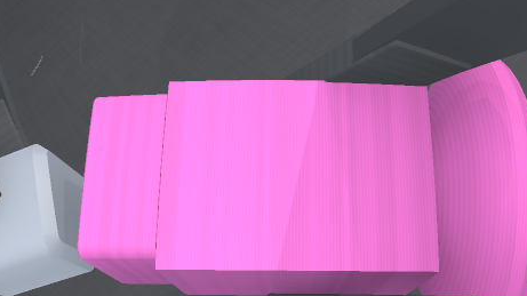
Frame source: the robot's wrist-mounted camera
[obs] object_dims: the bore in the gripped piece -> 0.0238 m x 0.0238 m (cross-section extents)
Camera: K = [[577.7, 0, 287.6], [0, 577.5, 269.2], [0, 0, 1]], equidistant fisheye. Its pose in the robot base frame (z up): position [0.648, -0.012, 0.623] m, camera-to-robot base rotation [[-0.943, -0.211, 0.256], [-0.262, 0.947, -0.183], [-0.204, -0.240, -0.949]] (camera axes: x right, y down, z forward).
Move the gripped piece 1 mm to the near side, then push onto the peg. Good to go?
No. That move goes the wrong way. Swing the gripped piece's rear end 16 deg toward the top of the picture, pivoting on its leading end. Move the gripped piece 1 mm to the far side. Then slide it straight on.

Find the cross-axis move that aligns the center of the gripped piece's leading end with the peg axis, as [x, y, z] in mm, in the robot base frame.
[0.4, -0.6, -0.4]

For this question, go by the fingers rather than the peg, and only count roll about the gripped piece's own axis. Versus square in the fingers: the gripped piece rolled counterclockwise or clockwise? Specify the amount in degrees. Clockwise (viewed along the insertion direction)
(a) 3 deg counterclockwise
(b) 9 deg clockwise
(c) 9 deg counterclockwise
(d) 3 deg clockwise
b

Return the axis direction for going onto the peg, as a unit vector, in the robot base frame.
[0.86, 0.50, 0.10]

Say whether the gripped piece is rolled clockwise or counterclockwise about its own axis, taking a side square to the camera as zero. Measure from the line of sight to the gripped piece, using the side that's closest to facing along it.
clockwise

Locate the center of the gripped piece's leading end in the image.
[108, 197]

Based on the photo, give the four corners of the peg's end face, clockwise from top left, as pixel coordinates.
[46, 148], [85, 178], [99, 259], [59, 240]

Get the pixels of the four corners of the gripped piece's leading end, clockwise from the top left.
[93, 93], [134, 153], [124, 285], [75, 256]

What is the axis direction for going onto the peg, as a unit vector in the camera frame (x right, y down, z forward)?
[-0.96, 0.27, 0.04]

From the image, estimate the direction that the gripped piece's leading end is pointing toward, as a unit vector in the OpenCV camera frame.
[-1.00, -0.01, 0.00]

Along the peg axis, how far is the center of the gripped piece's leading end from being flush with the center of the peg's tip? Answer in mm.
8 mm

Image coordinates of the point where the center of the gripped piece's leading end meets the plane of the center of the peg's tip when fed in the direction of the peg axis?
[72, 209]

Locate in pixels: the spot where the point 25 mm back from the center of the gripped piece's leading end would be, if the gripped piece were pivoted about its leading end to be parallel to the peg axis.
[236, 157]

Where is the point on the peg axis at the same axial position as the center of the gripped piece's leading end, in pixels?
[109, 194]
